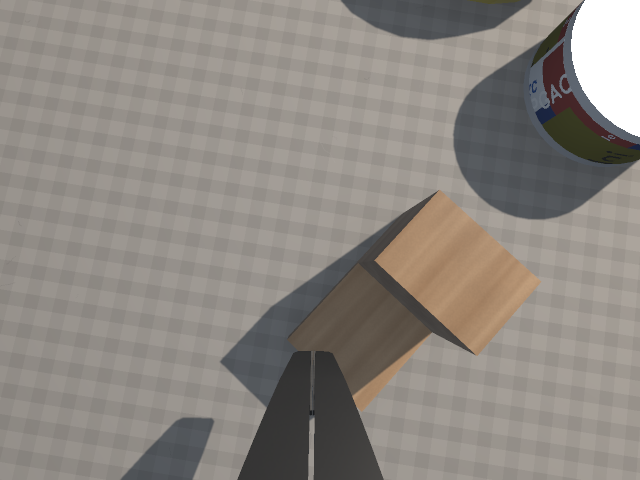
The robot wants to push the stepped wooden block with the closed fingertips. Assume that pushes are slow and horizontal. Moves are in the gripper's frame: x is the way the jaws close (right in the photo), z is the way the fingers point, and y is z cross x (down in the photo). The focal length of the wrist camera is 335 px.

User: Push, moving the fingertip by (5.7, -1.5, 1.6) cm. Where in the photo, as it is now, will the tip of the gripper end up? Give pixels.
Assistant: (460, 297)

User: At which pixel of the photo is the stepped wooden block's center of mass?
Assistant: (415, 285)

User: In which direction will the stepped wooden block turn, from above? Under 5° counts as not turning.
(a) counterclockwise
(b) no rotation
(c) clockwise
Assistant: a
